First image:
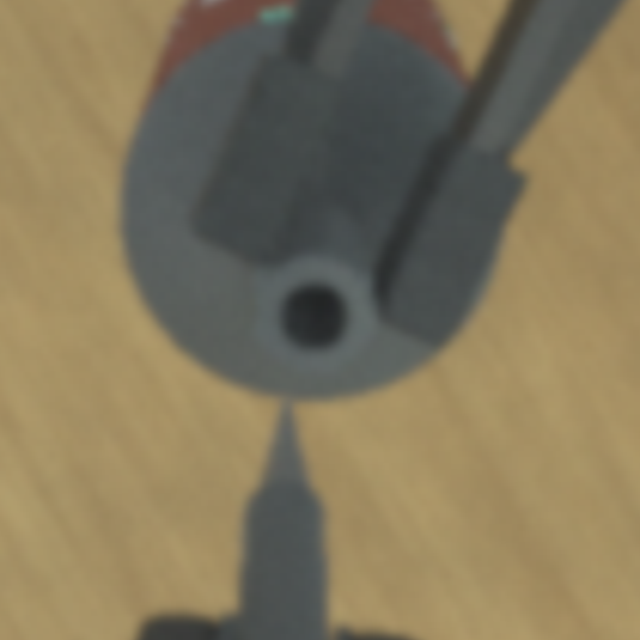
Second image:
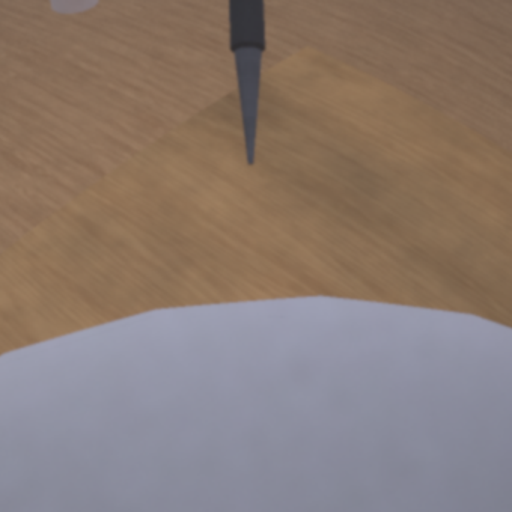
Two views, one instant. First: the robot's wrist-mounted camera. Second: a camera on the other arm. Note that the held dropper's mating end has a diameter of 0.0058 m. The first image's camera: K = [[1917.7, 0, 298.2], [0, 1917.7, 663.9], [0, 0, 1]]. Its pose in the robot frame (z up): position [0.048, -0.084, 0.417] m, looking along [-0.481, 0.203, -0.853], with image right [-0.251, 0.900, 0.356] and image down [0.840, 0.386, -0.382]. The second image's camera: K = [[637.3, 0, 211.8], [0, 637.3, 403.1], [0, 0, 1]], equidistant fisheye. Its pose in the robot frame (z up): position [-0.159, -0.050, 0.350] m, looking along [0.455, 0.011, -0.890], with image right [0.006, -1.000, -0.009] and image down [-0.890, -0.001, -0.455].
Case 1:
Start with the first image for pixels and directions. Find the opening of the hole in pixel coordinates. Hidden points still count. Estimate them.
(314, 317)
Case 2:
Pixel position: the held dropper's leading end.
(286, 407)
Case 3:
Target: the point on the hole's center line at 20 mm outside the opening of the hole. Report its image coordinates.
(315, 375)
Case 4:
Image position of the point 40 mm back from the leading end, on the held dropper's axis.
(283, 594)
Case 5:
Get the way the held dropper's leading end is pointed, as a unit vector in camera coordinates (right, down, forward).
[0.00, -0.49, 0.87]
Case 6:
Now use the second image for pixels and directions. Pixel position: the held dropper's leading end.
(250, 164)
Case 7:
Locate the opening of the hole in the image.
(232, 338)
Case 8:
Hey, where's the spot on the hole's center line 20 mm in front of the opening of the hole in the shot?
(232, 236)
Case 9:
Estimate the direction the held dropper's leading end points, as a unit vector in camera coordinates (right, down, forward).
[0.01, 0.99, 0.11]
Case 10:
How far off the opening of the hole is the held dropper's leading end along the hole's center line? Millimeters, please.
35 mm
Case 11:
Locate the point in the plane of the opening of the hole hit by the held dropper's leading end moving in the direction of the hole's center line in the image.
(250, 338)
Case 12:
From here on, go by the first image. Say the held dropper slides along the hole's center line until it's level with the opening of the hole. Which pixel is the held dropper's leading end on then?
(288, 301)
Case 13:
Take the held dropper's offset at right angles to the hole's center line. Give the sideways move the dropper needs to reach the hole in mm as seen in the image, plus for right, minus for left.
+3 mm
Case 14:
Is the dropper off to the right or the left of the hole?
It's off to the left.
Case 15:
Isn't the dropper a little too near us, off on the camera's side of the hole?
Yes
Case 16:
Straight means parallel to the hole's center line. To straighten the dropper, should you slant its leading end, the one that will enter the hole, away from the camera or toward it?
away
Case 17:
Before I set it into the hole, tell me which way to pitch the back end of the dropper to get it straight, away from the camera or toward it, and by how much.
Toward the camera by 2°
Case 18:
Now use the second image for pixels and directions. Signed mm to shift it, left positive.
4 mm
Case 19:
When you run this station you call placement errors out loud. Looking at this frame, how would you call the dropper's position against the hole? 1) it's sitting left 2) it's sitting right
2
